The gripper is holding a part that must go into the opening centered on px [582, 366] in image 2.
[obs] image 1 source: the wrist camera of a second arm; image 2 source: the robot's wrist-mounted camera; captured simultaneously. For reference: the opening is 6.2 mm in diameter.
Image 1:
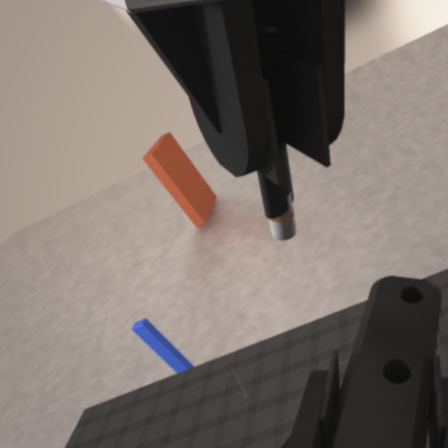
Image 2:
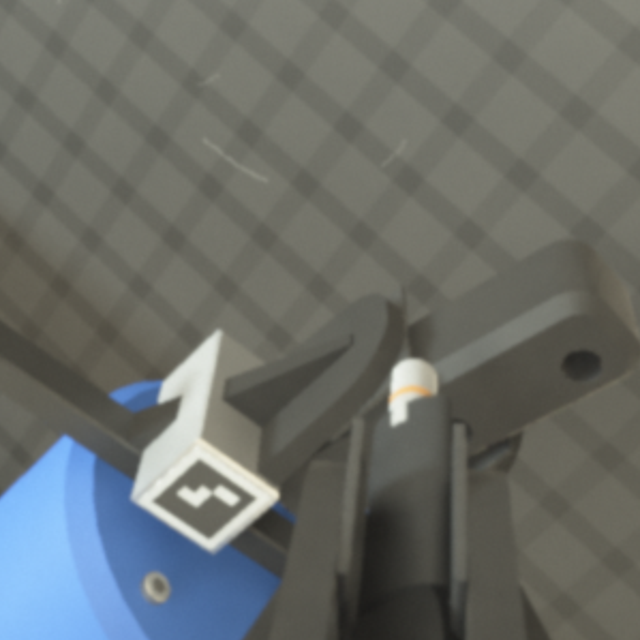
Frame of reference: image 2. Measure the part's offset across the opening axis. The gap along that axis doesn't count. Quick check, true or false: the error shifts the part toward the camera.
True

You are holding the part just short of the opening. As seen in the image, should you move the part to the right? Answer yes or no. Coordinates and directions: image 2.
Yes

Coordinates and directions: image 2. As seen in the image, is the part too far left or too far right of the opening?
Too far left

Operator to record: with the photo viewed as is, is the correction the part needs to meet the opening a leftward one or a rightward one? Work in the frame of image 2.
Rightward
